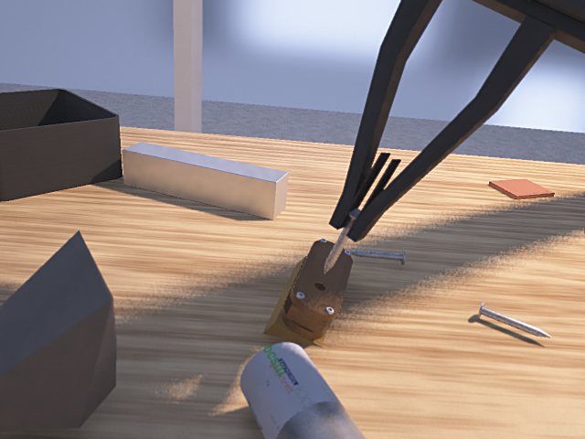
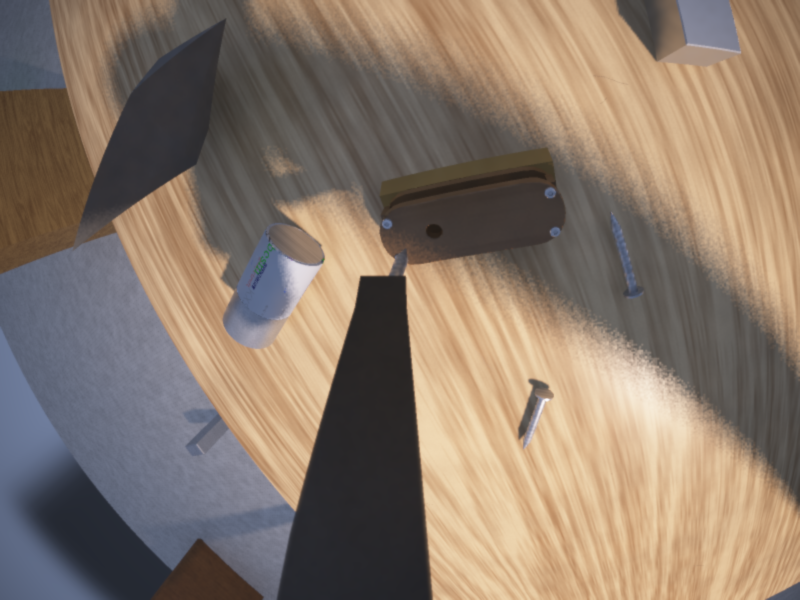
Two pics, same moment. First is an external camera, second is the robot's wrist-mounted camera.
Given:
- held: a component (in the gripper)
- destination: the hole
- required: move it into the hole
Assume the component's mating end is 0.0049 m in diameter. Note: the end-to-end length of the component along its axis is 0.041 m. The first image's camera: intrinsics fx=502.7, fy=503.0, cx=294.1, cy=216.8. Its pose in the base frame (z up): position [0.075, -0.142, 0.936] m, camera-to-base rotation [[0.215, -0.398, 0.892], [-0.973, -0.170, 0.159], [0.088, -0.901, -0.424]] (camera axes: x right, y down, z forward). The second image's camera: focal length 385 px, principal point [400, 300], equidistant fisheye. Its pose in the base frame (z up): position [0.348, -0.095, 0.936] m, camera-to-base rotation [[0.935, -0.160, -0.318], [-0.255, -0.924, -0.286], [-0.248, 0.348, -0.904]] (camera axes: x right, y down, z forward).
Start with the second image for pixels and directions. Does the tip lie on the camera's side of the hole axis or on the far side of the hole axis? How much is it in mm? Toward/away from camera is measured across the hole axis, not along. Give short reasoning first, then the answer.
The second image: tip at [405, 249], hole at [434, 231]
The first image: tip at [324, 273], hole at [320, 286]
Let g be the gap along the axis, d the offset away from the second image's camera, and s the offset to the right in the second image
s ≈ -9.4 mm
In the second image it looks 8.6 mm out along the axis: 0.48 g + 0.87 d + 0.05 s = 8.6
In the first image it looks 7.0 mm out along the axis: 0.84 g - 0.21 d + 0.5 s = 7.0
Solving: g = 14.5 mm, d = 2.4 mm
Final answer: 2.4 mm to the far side
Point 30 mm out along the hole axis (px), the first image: [343, 245]
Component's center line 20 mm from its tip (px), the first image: [339, 244]
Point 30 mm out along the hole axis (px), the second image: [426, 272]
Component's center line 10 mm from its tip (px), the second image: [400, 263]
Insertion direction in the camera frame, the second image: [0.16, -0.62, 0.77]
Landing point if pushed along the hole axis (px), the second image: [410, 231]
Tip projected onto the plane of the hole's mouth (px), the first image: [313, 293]
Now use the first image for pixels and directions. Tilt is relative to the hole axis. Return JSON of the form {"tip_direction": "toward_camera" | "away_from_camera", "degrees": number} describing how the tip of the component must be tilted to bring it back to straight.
{"tip_direction": "toward_camera", "degrees": 2}
